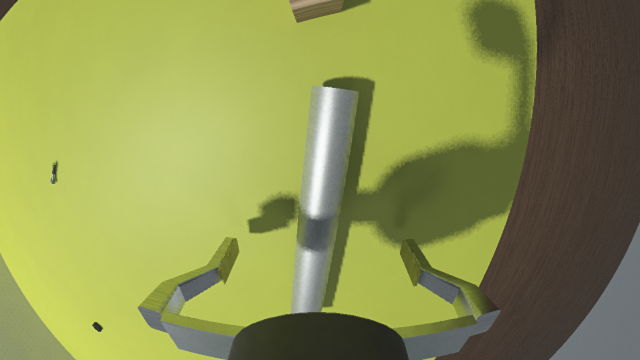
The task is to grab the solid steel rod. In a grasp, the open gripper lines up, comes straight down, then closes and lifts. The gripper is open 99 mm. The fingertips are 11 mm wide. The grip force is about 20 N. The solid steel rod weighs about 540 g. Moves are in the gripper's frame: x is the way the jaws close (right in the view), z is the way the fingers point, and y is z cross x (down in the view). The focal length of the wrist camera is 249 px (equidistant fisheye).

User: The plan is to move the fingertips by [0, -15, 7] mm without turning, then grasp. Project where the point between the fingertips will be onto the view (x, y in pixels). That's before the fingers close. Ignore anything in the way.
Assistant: [319, 221]

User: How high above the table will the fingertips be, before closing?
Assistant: 10 mm

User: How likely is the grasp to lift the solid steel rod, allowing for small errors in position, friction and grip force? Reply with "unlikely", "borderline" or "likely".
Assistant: likely
